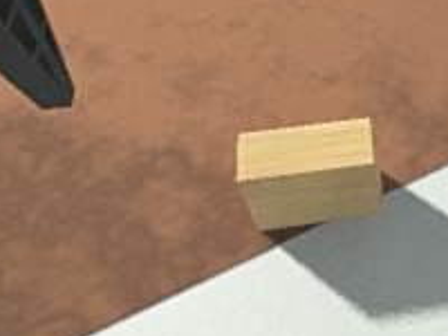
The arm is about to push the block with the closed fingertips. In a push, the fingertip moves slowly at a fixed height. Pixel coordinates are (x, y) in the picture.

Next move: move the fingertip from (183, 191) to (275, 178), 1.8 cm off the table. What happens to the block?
It slides along with almost no turn.
